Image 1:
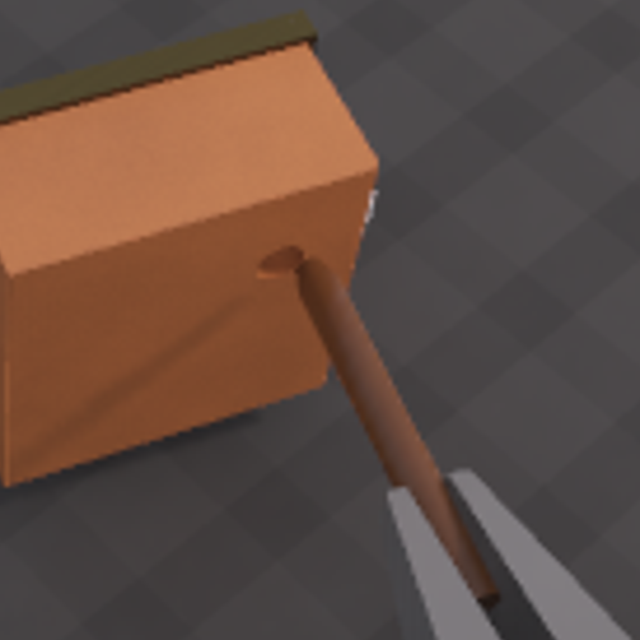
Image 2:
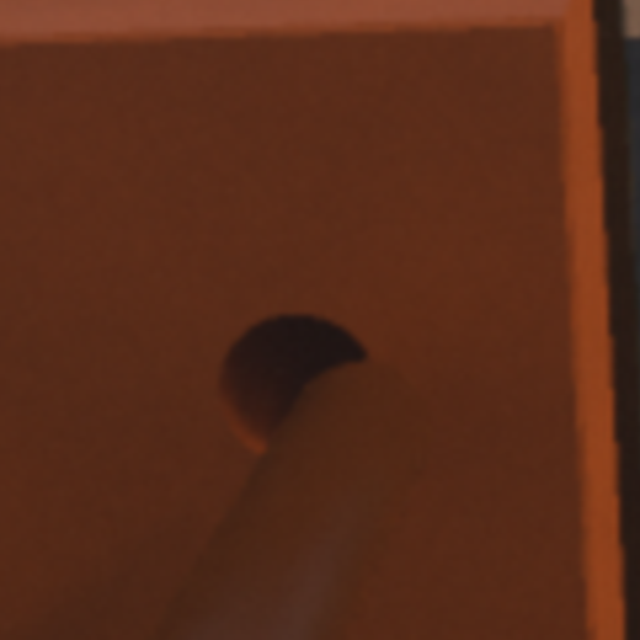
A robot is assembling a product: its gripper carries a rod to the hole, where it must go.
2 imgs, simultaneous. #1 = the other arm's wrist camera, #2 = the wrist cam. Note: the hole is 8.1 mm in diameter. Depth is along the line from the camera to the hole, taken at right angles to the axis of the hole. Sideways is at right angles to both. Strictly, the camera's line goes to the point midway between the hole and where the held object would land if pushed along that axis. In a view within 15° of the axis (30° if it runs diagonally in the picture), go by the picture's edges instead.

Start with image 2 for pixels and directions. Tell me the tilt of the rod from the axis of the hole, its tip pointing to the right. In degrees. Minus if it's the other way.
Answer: 2.0
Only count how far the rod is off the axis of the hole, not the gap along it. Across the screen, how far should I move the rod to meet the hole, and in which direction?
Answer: 3.9 mm to the left
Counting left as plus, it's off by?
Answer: -3.9 mm
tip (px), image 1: (308, 266)
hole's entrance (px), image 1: (280, 262)
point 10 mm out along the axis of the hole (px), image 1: (307, 311)
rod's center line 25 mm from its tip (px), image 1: (372, 394)
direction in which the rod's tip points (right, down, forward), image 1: [-0.32, -0.76, 0.57]
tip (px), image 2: (375, 404)
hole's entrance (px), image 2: (298, 389)
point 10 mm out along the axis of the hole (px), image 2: (266, 453)
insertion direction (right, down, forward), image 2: [-0.06, -0.22, 0.97]
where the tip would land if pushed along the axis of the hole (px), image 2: (380, 393)
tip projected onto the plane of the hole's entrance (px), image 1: (303, 257)
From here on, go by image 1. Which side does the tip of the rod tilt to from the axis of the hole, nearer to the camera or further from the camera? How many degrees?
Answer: 0.9 deg further
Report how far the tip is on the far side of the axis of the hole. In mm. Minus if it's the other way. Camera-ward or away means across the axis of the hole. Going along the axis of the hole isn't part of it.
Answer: 1.9
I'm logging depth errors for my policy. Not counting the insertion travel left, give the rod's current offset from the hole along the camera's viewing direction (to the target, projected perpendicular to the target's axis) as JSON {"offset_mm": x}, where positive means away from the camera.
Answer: {"offset_mm": 1.9}
